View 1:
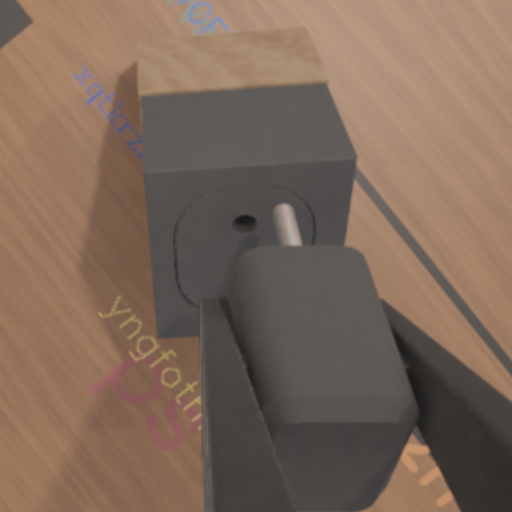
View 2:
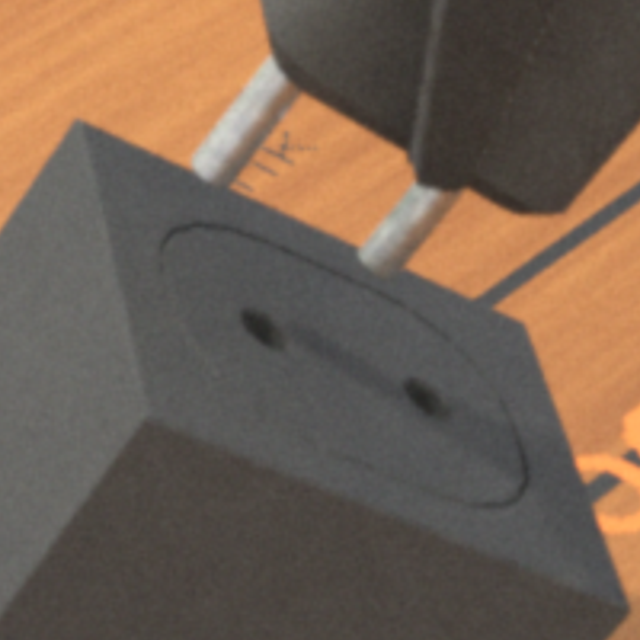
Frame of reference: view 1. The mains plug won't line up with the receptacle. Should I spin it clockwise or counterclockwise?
Spin it 5° counterclockwise.
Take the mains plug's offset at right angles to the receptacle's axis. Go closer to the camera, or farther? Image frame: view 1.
Farther.
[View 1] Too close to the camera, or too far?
Too close.
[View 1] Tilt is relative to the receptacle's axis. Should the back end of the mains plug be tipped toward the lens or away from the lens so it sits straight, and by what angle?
Toward the lens, 2°
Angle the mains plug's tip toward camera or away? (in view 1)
away
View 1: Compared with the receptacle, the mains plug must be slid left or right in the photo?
Left
